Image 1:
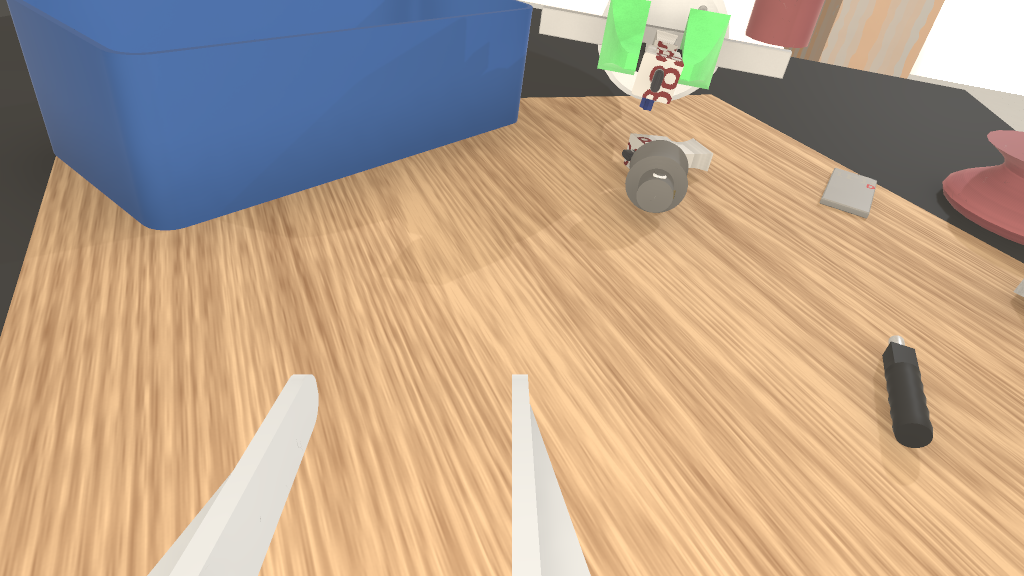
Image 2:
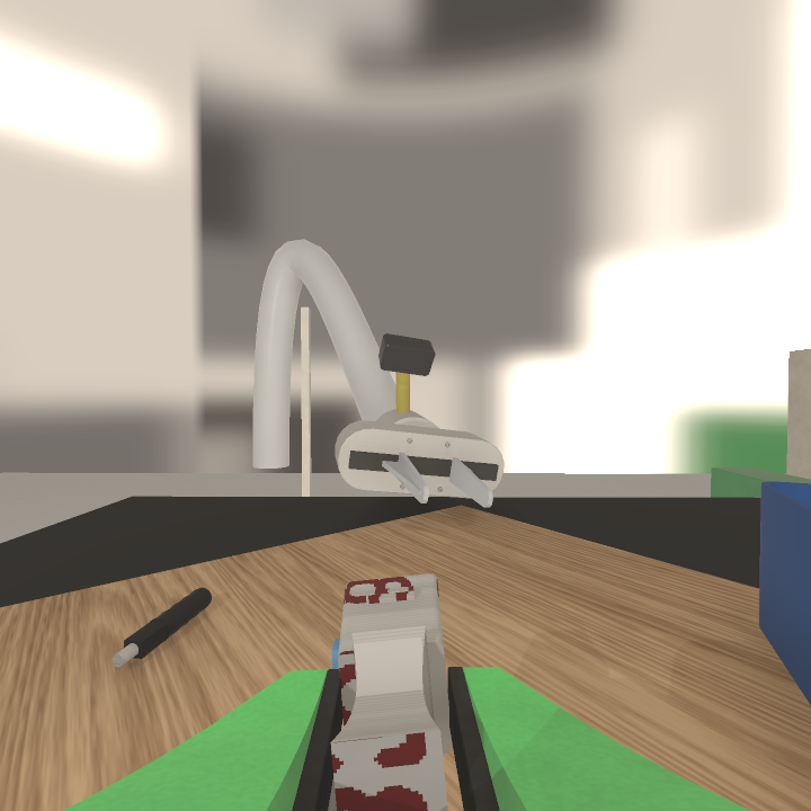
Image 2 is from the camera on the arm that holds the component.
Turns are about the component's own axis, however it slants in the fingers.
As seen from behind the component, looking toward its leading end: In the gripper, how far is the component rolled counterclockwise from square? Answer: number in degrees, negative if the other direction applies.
5.0

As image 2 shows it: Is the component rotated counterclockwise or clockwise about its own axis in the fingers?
counterclockwise

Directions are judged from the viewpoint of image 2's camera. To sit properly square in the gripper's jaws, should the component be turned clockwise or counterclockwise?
clockwise
